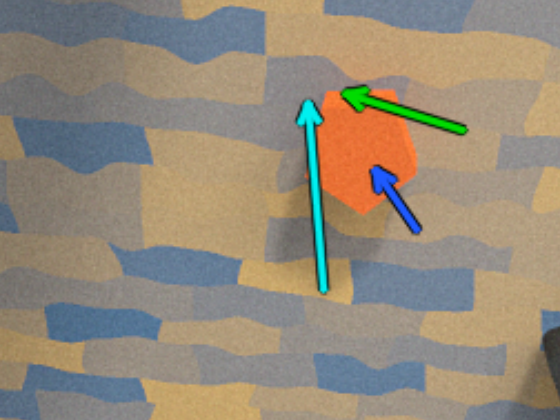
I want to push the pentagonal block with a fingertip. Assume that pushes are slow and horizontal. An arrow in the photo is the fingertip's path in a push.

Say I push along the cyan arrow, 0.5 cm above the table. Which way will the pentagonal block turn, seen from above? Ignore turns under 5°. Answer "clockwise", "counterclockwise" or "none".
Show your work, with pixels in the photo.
The push goes from (323, 289) to (308, 104).
In the photo, it goes mostly up.
The center of mass is at (361, 147). Projected to the push's height, it's at (362, 143).
The push's line passes left of the center of mass.
Pushing up, left of the center of mass, turns it clockwise.
Answer: clockwise
